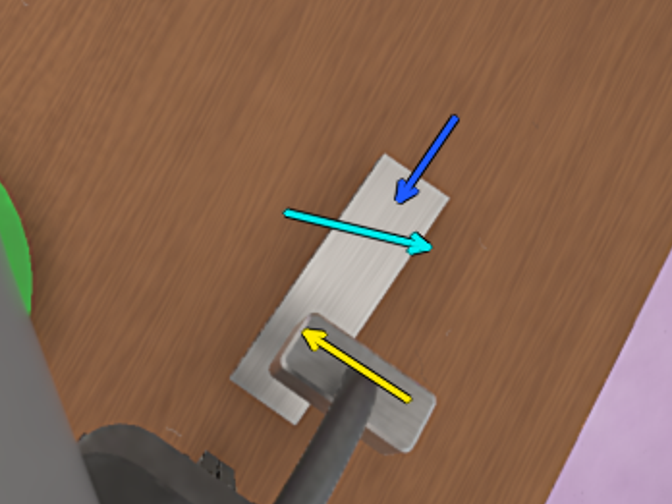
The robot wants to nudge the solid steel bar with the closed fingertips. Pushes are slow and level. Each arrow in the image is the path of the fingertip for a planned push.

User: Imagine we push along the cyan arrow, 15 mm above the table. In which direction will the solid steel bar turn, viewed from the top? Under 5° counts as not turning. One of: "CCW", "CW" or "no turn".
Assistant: CW
